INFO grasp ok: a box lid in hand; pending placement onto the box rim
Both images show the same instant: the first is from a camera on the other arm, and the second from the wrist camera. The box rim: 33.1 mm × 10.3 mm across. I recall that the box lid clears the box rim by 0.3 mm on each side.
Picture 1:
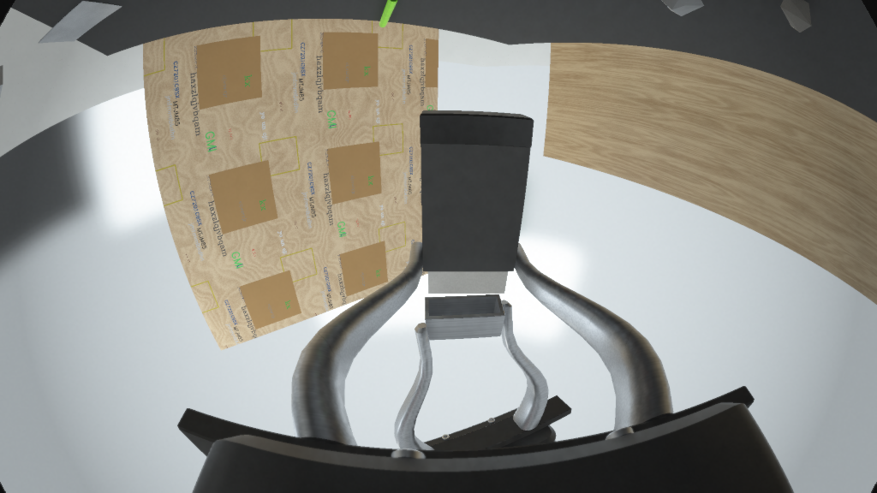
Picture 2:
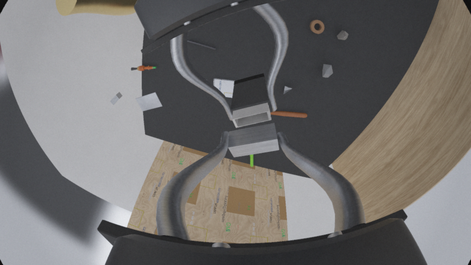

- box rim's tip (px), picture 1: (466, 286)
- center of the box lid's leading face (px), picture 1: (464, 306)
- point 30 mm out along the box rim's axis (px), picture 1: (462, 333)
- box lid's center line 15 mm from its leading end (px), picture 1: (462, 325)
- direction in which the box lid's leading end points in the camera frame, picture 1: [0.00, -0.79, -0.61]
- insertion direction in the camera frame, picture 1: [0.01, -0.85, -0.52]
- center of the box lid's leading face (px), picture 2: (253, 132)
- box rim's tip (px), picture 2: (251, 119)
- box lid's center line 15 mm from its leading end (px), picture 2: (254, 147)
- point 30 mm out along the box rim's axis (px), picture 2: (252, 145)
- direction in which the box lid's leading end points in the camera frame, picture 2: [0.01, -0.78, 0.63]
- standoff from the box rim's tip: 14 mm
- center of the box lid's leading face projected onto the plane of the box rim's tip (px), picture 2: (252, 121)
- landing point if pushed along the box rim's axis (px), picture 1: (465, 282)
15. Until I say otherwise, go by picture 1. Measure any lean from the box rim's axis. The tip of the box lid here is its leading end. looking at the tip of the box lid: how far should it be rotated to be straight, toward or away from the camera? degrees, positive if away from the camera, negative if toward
+6°
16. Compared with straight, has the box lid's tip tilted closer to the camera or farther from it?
Closer to the camera.
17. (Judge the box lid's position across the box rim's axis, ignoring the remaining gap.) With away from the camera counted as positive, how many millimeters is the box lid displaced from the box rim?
3 mm
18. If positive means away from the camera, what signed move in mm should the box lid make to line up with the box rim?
-3 mm
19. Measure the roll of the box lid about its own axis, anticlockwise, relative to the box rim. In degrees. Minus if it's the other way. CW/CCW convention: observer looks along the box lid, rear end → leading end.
-3
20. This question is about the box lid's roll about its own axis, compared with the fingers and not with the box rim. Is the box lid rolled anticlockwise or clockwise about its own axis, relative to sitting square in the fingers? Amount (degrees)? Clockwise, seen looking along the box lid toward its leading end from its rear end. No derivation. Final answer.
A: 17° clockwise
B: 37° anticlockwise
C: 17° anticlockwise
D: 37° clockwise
C
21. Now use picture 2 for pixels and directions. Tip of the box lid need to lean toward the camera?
No
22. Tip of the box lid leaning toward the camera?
Yes
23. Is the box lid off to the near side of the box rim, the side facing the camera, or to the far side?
far
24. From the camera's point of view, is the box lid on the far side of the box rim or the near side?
The far side
